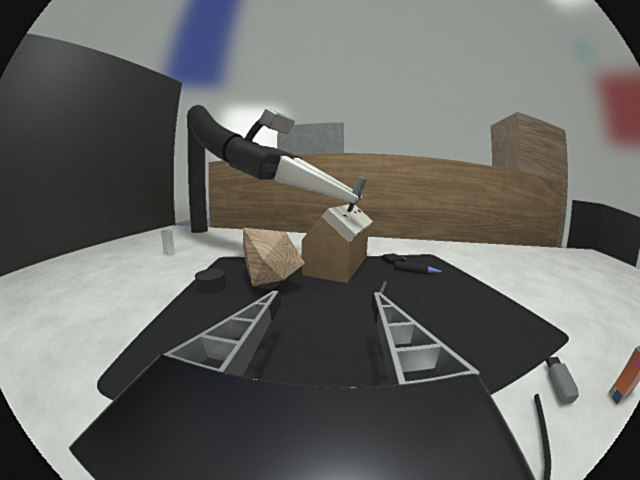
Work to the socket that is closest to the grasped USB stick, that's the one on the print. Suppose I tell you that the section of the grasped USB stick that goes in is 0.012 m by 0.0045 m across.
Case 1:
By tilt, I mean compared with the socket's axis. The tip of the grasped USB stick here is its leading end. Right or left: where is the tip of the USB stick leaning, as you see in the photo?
right
